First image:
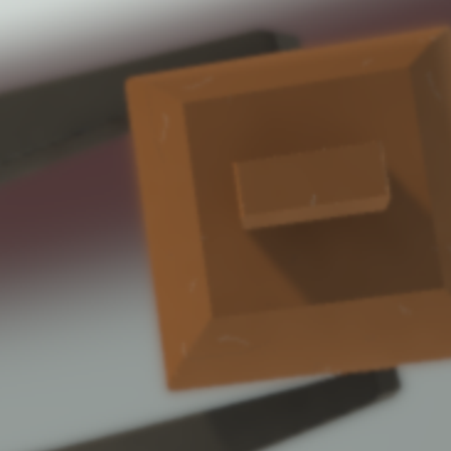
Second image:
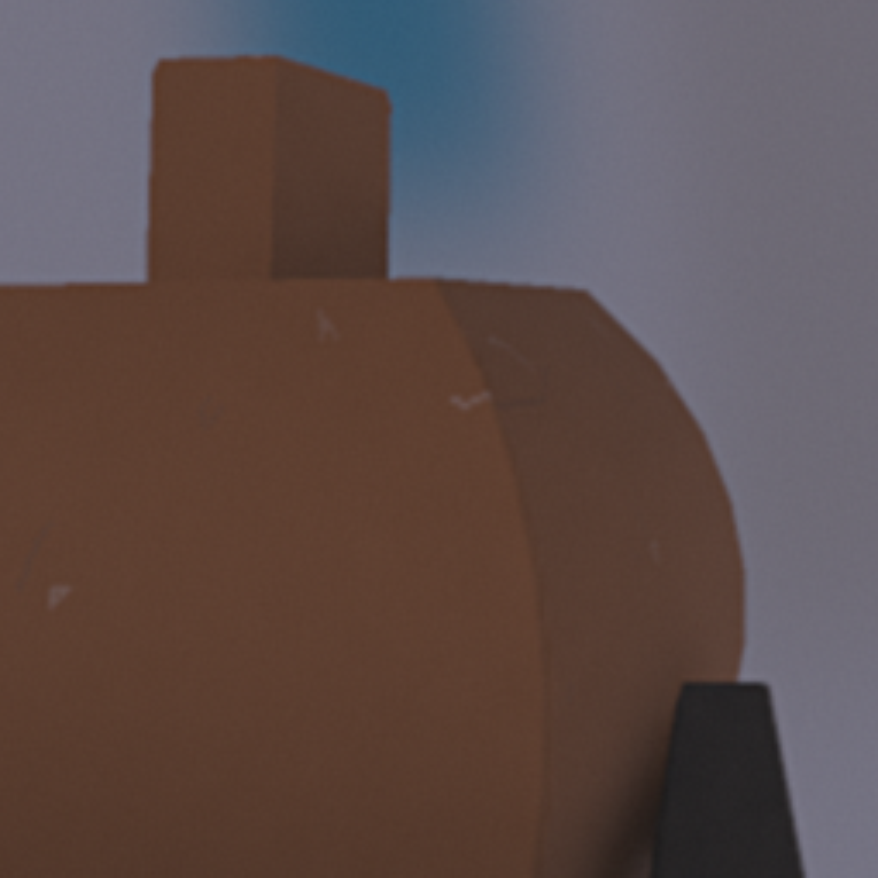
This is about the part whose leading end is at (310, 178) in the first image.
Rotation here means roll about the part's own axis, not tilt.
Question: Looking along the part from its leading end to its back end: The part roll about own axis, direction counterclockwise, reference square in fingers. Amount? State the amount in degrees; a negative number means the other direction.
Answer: -8
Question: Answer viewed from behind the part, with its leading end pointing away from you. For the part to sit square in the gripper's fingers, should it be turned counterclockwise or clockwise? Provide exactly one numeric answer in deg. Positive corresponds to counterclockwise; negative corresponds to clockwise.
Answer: -8
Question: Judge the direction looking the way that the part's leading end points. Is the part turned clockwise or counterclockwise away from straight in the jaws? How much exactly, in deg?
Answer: 8 degrees counterclockwise
